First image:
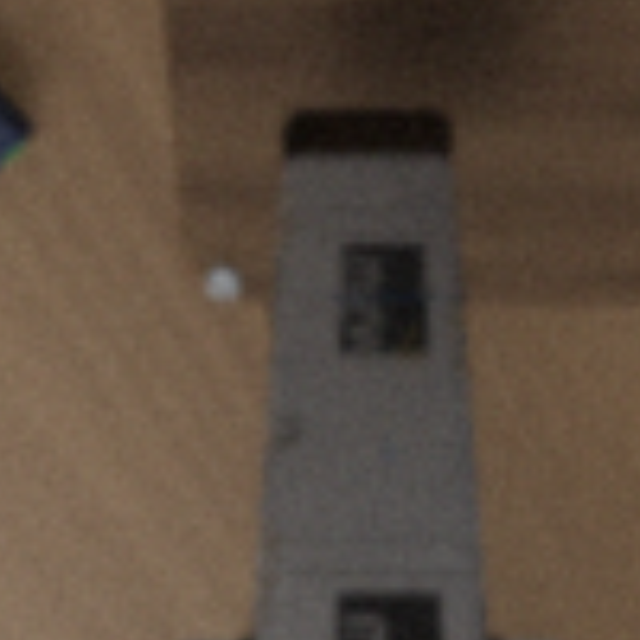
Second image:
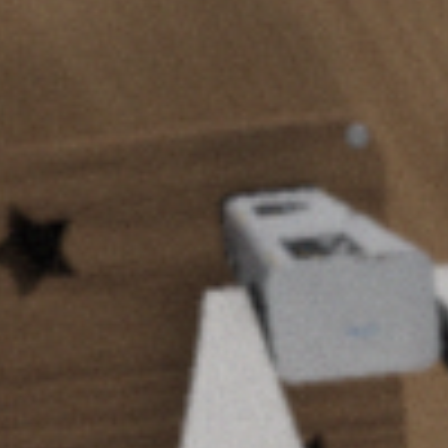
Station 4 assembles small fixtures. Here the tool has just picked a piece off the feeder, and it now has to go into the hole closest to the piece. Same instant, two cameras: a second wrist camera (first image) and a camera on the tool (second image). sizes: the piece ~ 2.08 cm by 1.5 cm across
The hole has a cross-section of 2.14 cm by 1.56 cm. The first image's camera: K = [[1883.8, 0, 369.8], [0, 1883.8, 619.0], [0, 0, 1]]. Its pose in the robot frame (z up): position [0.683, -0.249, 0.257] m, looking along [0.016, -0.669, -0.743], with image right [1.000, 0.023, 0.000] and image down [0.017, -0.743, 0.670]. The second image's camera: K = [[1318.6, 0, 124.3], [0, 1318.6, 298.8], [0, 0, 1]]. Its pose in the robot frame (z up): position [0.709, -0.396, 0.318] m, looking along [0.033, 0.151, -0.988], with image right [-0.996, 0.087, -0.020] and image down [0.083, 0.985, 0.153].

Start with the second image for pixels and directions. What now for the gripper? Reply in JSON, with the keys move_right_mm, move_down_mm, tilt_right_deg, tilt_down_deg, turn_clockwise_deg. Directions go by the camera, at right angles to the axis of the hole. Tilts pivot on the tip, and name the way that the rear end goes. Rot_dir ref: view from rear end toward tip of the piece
{"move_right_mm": 0.0, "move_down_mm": 0.0, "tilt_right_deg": 0, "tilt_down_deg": 0, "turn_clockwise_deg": 0}
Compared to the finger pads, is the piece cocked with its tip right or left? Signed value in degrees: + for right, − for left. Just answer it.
0
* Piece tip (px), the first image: (367, 211)
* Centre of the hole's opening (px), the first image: (367, 165)
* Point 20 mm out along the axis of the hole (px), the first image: (367, 248)
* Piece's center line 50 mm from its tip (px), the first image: (369, 459)
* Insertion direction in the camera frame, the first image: [0.00, -0.67, 0.74]
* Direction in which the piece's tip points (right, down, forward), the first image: [0.00, -0.67, 0.74]
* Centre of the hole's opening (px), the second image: (272, 225)
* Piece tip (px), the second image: (277, 231)
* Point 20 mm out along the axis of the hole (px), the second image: (281, 235)
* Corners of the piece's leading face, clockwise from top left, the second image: (222, 199), (325, 188), (331, 262), (229, 273)
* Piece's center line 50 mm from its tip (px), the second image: (304, 262)
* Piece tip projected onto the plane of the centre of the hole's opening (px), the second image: (272, 225)
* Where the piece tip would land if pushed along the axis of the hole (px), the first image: (367, 165)
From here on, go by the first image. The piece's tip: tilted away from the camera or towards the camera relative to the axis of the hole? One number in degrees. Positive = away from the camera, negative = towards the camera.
0
